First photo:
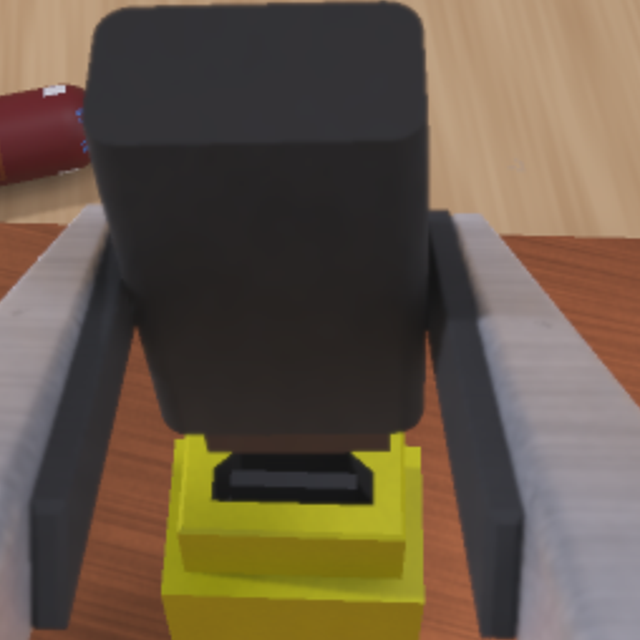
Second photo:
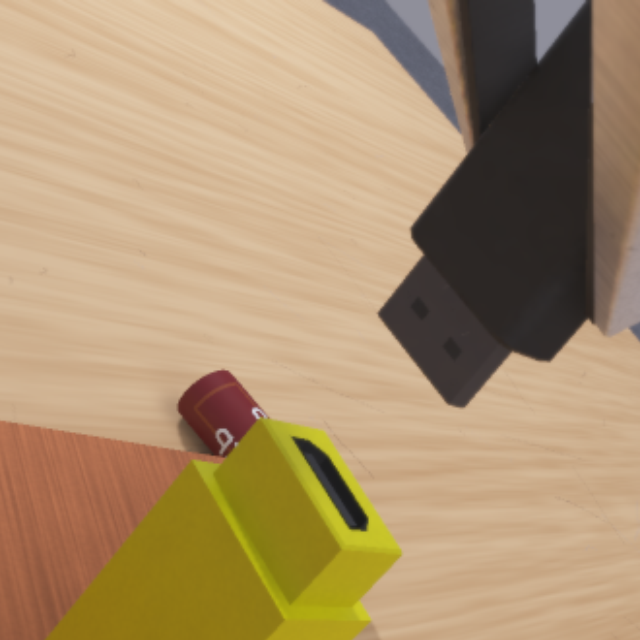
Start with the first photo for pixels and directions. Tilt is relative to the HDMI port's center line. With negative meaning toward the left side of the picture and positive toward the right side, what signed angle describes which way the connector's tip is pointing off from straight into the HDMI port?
+2.3°
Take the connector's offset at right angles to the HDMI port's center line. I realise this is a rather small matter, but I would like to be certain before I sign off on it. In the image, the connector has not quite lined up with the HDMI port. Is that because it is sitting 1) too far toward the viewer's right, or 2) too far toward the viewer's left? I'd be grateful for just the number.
1
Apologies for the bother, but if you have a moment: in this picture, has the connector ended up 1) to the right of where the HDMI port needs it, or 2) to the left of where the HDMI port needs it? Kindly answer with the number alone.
1
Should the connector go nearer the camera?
No
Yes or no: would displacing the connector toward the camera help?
No
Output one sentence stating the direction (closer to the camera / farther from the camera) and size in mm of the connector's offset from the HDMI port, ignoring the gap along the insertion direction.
The connector is 4 mm closer to the camera.
